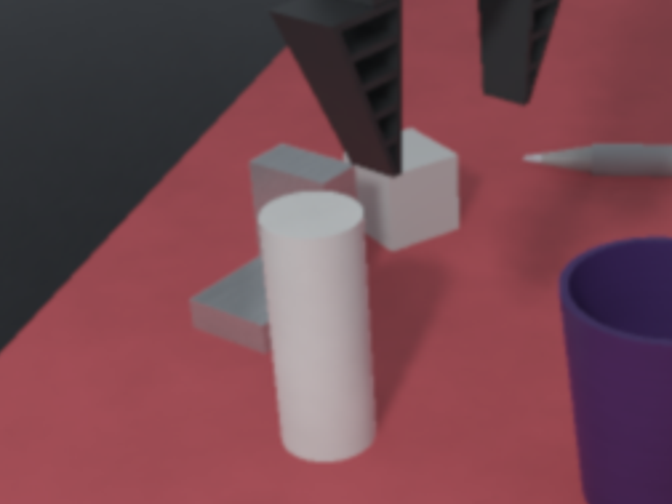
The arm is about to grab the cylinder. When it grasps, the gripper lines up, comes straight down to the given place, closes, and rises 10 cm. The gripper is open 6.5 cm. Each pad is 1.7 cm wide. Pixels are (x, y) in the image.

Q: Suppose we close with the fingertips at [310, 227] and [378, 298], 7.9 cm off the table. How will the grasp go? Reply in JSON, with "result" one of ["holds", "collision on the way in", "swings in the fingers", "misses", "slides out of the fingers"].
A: {"result": "holds"}
